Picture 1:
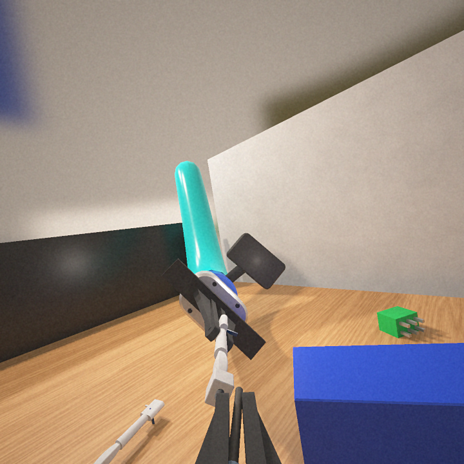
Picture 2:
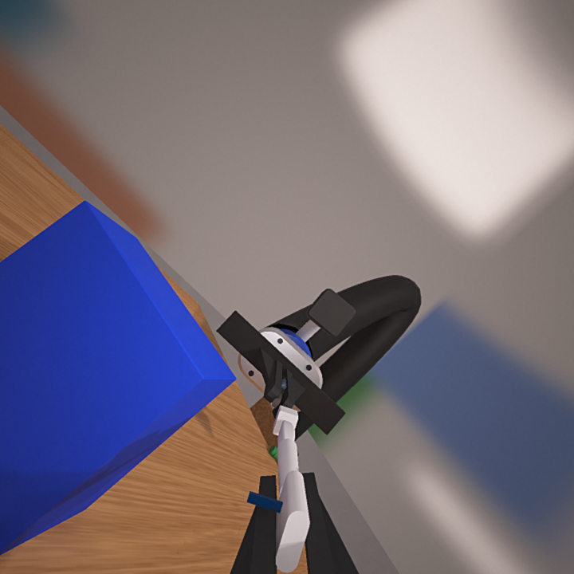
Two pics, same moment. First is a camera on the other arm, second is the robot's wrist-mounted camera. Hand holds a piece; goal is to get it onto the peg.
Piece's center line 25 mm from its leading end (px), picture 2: (286, 440)
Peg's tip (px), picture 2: (275, 402)
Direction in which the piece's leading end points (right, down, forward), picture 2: [-0.03, 0.09, 1.00]
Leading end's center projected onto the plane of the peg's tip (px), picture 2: (285, 418)
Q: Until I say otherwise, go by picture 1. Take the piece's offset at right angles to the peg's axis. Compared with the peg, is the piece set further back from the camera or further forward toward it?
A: Further back
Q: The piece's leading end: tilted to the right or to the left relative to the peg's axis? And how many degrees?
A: 7° right
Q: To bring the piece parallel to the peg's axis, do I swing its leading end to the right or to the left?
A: Left
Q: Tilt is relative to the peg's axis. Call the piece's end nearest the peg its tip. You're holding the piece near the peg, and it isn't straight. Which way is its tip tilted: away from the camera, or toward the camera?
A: toward
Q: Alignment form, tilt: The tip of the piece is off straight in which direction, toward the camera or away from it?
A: The tip is off straight by 2° toward the camera.
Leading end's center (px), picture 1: (219, 395)
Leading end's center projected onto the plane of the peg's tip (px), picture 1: (219, 396)
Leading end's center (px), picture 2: (285, 418)
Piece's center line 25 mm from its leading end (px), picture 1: (220, 362)
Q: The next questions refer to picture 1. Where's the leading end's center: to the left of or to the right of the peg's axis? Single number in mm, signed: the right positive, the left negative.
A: -8.2
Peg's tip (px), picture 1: (239, 392)
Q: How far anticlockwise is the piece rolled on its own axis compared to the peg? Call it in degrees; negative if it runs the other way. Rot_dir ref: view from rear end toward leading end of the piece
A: 24
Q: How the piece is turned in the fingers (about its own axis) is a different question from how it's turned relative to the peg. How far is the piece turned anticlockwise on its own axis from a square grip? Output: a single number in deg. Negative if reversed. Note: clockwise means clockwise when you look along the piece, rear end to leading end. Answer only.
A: -21
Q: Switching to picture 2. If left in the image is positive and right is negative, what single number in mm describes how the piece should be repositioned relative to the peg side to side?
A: +5.0 mm
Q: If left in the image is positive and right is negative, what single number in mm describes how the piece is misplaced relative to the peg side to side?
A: -5.0 mm
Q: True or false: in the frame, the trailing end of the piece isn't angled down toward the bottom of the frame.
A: False
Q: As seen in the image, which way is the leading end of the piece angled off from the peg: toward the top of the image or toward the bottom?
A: top
